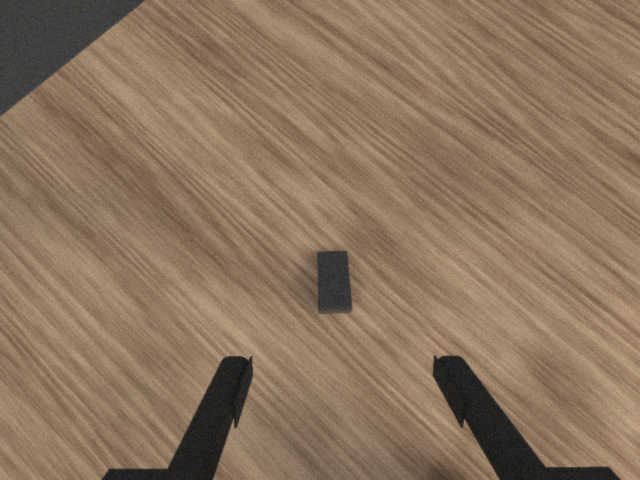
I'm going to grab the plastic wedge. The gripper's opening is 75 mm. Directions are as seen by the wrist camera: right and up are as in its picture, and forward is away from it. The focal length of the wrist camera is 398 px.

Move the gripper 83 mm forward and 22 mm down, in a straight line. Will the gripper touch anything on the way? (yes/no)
no
